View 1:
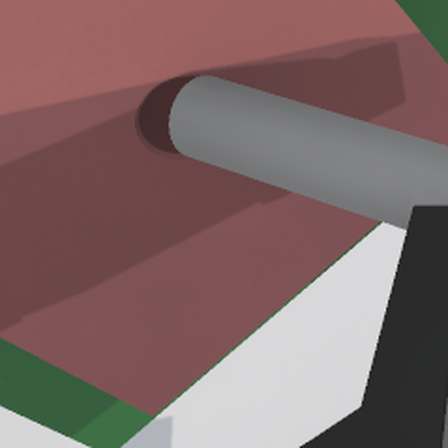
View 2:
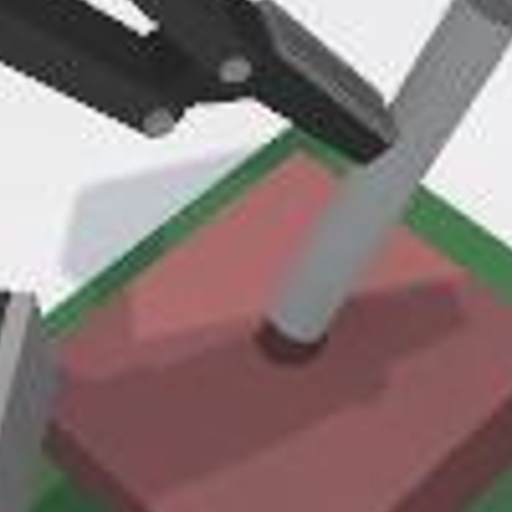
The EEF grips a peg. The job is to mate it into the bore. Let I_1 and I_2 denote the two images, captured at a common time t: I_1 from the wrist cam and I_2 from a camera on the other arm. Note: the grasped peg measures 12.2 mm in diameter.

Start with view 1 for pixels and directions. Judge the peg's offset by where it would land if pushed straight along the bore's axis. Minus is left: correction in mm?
-2 mm

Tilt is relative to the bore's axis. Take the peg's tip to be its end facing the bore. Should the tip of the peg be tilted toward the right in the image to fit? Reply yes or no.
yes

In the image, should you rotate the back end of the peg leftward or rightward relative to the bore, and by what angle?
Leftward, 32°

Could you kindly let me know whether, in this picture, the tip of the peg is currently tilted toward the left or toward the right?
The tip is tilted toward the left.

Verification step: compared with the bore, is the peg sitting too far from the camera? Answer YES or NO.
NO

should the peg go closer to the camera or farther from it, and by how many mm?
farther from the camera, 1 mm
